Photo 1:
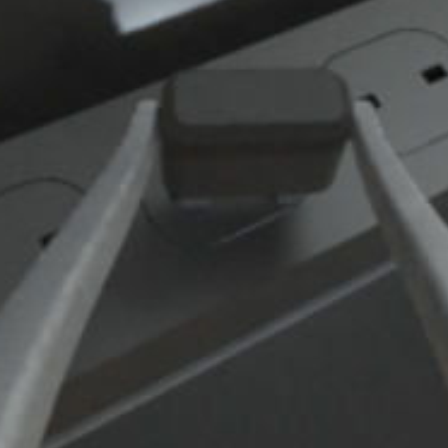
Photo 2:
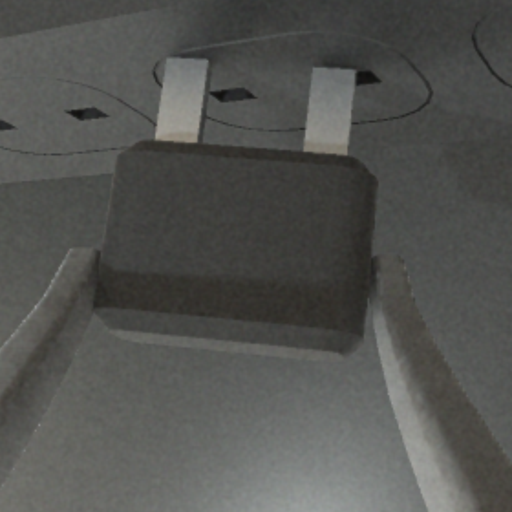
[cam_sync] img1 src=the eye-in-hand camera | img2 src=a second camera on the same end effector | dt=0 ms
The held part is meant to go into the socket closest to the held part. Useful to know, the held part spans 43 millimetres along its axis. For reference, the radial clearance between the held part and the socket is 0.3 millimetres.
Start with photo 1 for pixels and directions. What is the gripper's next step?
Turn the held part 23.2° anticlockwise, as seen from its back end. Shift the held part 5 mm to the left and 8 mm further from the camera. Then guide it straight in.
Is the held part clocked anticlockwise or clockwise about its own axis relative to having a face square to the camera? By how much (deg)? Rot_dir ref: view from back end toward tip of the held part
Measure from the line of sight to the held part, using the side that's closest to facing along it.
anticlockwise, 13.1°
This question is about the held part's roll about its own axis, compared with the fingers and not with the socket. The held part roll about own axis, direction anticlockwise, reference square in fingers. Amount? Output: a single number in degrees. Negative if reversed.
5.1
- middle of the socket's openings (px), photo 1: [223, 167]
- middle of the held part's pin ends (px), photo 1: [242, 198]
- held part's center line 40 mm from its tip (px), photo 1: [257, 104]
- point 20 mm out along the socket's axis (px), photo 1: [226, 124]
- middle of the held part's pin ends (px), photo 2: [261, 66]
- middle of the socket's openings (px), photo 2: [291, 87]
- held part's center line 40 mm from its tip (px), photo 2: [229, 328]
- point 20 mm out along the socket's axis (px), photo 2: [280, 208]
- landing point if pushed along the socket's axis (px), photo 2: [262, 63]
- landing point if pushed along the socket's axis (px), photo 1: [241, 199]
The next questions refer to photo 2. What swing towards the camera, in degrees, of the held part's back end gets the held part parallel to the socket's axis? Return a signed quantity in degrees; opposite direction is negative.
0.7
